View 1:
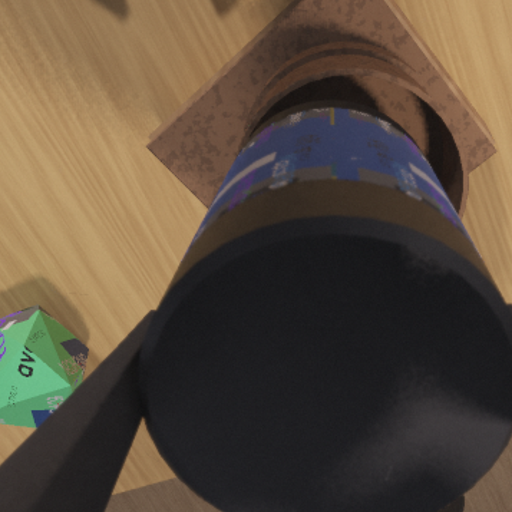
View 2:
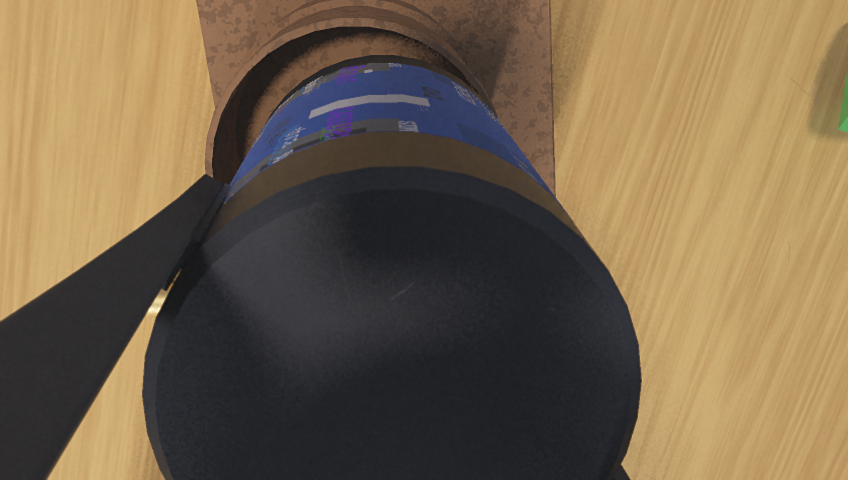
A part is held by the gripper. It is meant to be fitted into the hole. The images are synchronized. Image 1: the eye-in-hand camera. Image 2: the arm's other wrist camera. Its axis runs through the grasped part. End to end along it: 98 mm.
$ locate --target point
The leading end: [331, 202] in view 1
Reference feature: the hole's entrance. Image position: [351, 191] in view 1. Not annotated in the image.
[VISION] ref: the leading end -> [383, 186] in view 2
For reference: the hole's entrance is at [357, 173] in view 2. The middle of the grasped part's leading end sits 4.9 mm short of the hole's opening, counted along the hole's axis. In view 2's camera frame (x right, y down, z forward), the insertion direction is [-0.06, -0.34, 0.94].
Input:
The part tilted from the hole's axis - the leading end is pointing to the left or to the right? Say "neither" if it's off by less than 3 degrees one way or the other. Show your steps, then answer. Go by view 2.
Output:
Leading end at [383, 186]
50 mm back along its center line: [388, 266]
If it were straight, that would be at [388, 266]
The difference has a component of 0.0 px to the left
At about 5.71 px/mm, that's 0.0 / 5.71 = 0.0 mm
Its back end leans asin(0.0 / 50) = 0° that way
Answer: neither
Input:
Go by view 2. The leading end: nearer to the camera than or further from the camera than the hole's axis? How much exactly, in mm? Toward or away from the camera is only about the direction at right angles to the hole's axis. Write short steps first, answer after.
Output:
View 2: leading end at [383, 186], hole at [357, 173]
View 1: leading end at [331, 202], hole at [351, 191]
Let g be the gap along the axis, d the offset away from view 2's camera, and s the offset to the right in view 2
s ≈ 6.1 mm
In view 2 it looks 2.6 mm out along the axis: 0.27 g + 0.96 d - 0.06 s = 2.6
In view 1 it looks 2.8 mm out along the axis: 0.3 g - 0.84 d + 0.45 s = 2.8
Solving: g = 4.9 mm, d = 1.7 mm
Answer: further, 1.7 mm
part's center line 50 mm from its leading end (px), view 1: [332, 274]
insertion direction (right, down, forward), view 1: [-0.04, -0.41, 0.91]
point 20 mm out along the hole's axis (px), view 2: [356, 198]
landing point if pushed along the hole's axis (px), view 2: [383, 180]
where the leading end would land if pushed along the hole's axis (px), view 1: [331, 197]
